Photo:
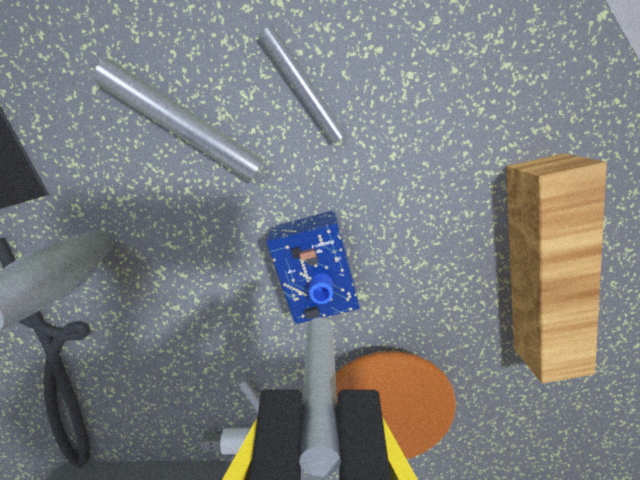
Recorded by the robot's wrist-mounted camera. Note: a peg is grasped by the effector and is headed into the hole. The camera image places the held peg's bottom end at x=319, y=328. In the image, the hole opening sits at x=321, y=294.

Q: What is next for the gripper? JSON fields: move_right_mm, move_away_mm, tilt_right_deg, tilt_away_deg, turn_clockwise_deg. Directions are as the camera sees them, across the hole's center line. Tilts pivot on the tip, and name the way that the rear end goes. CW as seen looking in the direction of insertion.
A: {"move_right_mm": 0.5, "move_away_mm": 24.2, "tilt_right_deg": 0, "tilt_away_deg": 0, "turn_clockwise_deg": 0}

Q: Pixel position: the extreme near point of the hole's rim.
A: x=321, y=286

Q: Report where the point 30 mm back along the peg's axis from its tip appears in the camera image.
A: x=319, y=429

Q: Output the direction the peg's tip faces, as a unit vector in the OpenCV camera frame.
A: [0.00, -0.35, 0.94]

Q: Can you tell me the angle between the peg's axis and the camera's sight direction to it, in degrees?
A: 34.2°

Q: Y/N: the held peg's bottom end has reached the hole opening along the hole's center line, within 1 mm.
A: No

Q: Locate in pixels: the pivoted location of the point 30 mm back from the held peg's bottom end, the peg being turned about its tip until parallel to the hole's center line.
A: x=320, y=429

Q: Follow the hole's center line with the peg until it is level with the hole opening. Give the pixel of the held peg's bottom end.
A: x=319, y=242

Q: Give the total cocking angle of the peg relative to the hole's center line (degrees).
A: 0.2°
